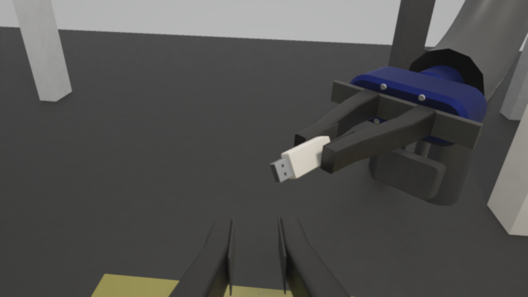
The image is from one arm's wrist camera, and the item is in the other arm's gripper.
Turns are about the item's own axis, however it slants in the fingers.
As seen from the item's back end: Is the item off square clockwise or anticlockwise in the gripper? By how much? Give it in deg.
28 degrees clockwise
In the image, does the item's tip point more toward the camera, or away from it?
Toward
